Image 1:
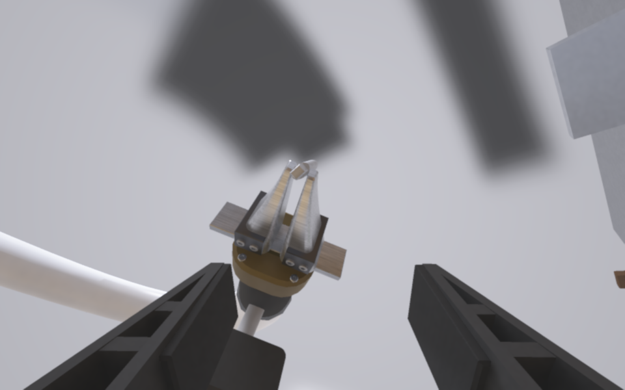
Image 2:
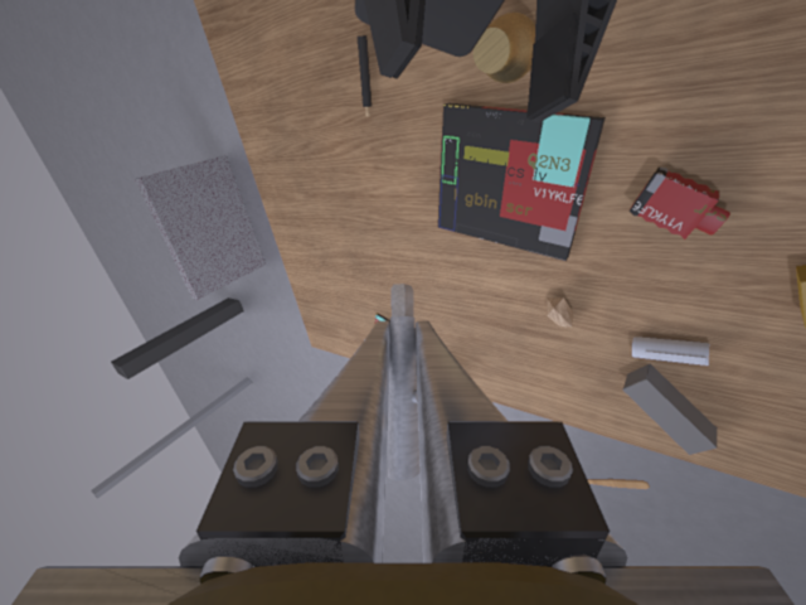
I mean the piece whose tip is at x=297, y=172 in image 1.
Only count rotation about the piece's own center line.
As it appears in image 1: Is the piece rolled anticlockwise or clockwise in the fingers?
clockwise
